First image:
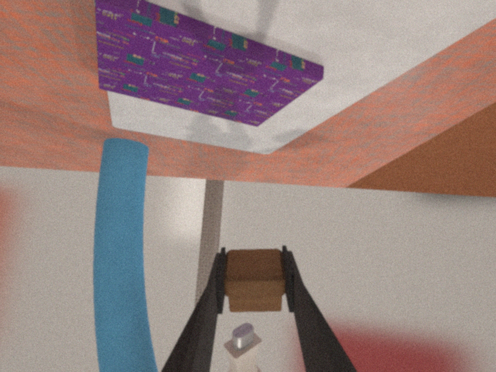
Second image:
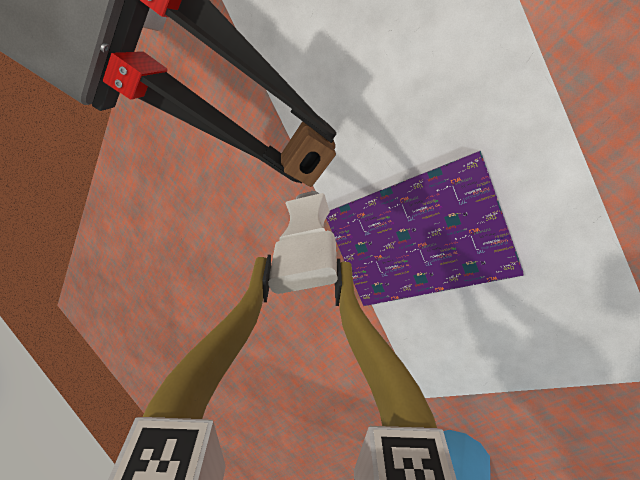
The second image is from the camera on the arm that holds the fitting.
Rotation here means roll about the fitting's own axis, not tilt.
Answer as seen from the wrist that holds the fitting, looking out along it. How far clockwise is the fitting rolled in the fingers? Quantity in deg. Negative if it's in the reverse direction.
-19

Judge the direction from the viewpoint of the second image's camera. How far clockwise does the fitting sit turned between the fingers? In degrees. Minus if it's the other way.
-19
